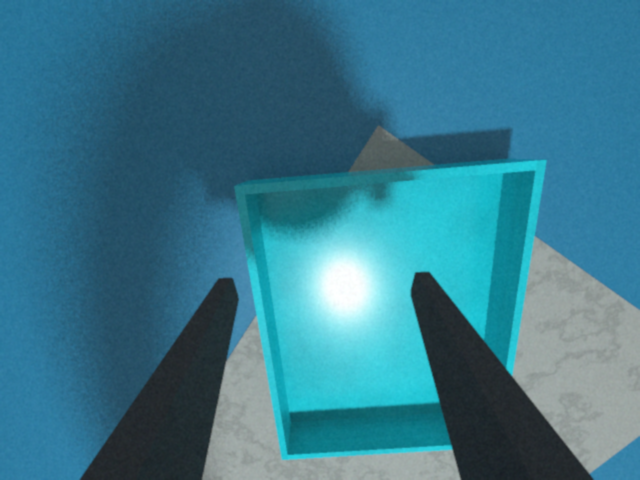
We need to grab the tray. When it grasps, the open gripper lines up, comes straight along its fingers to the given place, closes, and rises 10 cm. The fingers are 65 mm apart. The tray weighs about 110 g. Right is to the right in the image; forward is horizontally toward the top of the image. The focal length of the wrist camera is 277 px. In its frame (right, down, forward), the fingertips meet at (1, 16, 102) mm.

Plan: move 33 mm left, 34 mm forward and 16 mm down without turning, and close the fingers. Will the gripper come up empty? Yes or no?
Yes
